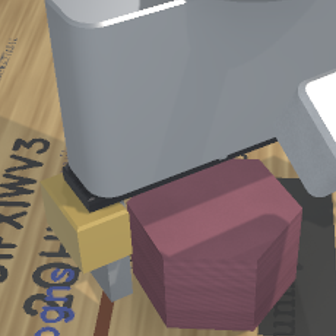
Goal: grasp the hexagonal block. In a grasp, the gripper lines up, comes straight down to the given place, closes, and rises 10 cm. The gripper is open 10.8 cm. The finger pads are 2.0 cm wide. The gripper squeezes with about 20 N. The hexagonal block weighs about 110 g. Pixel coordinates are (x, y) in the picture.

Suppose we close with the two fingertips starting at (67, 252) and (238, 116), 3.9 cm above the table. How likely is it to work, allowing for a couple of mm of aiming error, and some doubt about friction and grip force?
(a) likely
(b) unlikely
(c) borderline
c
